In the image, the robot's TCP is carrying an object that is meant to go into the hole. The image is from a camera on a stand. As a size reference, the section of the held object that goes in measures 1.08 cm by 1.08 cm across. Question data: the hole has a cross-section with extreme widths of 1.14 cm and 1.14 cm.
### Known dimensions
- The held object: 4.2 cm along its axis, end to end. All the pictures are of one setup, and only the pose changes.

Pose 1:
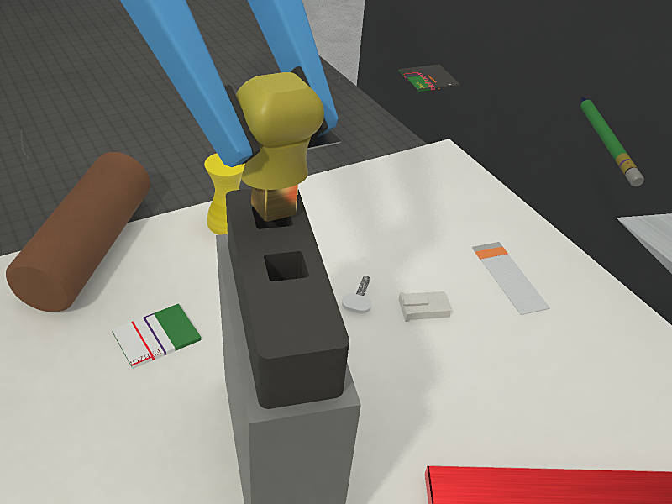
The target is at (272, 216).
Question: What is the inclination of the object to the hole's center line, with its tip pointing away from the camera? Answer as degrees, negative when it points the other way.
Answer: -2.8
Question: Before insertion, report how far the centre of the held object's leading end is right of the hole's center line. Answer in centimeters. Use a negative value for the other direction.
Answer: 0.04
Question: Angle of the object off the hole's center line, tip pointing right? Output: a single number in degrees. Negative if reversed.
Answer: -2.2

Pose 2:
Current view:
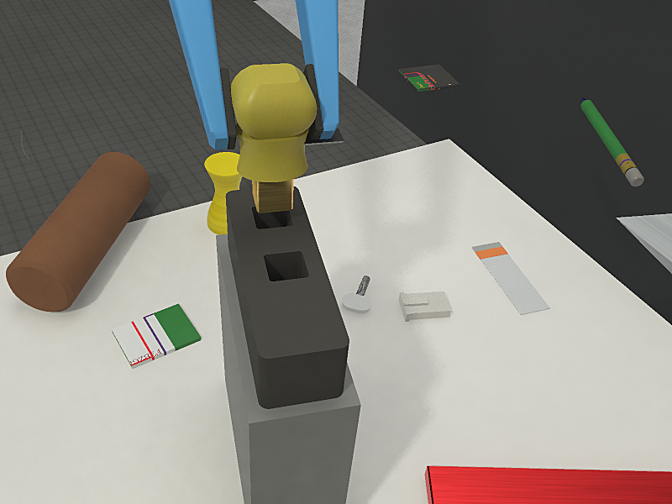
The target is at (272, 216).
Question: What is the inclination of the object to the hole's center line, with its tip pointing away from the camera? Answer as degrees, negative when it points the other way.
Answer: 0.0
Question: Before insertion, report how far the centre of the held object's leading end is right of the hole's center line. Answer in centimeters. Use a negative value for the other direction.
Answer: 0.00
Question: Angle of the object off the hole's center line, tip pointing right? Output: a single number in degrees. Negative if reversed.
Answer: 0.0

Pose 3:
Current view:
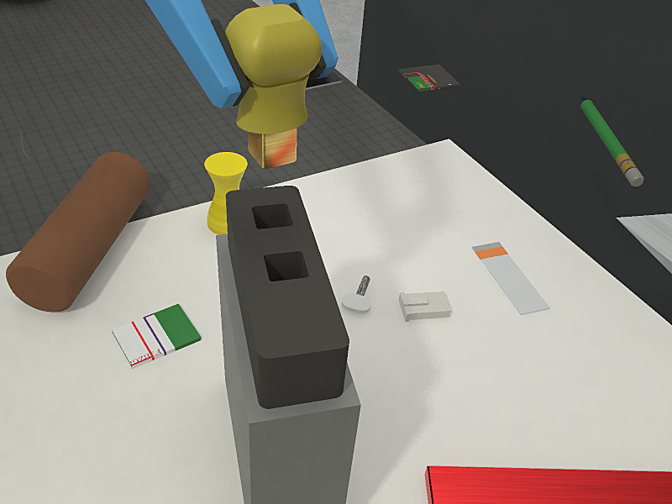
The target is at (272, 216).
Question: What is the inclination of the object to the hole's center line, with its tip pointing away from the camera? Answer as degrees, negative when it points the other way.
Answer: 0.0
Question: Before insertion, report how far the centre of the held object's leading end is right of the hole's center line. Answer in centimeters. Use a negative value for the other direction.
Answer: -0.01
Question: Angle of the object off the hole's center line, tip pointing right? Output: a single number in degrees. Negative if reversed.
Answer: 0.0

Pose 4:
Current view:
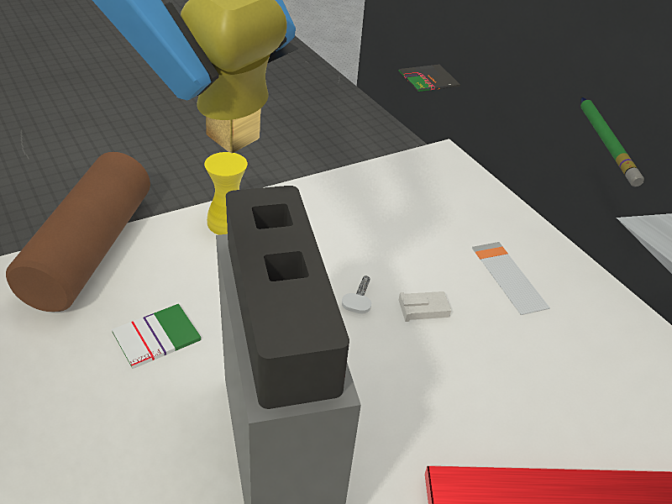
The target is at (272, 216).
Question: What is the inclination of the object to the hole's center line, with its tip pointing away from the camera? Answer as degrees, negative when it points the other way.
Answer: 7.5
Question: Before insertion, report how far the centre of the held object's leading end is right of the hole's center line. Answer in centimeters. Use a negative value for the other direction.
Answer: -1.11
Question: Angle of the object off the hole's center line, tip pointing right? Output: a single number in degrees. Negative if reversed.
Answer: -2.3

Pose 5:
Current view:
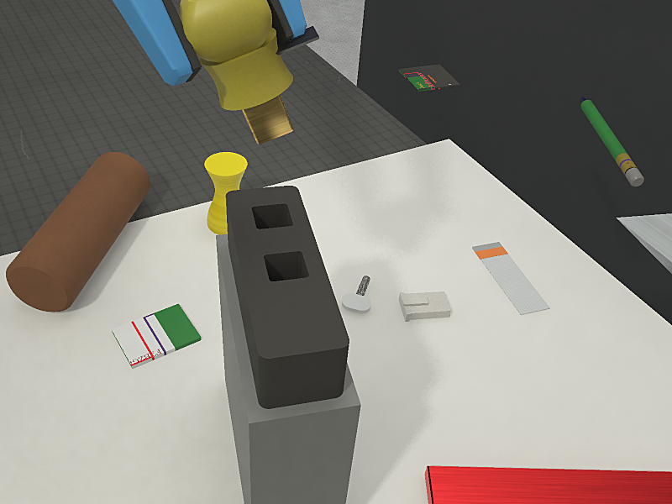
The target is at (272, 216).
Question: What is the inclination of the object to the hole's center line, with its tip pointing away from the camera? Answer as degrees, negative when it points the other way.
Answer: 2.1
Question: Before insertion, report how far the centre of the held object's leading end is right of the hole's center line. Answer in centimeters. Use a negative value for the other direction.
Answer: 0.00
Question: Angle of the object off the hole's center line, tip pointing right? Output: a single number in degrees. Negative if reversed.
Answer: 20.3

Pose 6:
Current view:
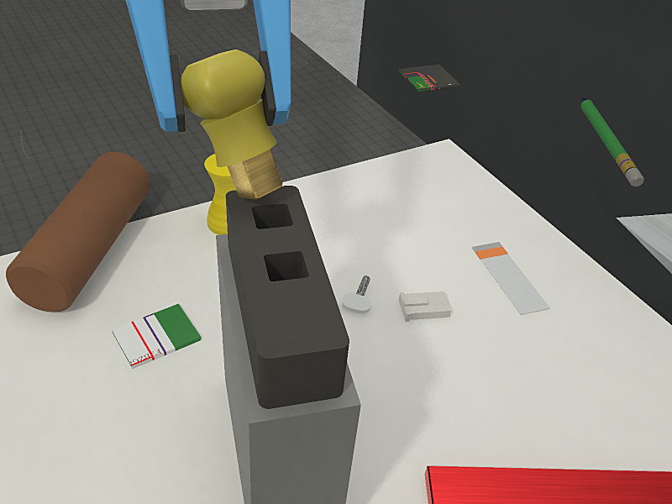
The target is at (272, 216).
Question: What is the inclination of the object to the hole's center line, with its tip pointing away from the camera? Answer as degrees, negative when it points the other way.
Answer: -20.2
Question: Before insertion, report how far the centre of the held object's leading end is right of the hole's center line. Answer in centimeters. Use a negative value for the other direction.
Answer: -0.34
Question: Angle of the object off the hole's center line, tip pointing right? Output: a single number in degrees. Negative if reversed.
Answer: 19.3

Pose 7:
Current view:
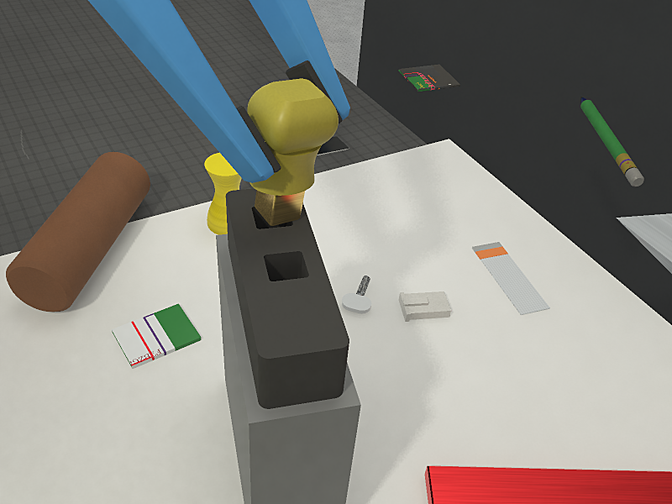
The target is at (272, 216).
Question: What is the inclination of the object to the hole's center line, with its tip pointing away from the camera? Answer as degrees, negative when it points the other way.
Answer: -0.9
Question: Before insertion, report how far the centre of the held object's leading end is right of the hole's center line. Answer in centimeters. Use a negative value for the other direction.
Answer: 0.15
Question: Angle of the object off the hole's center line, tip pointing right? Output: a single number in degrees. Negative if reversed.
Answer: -6.8
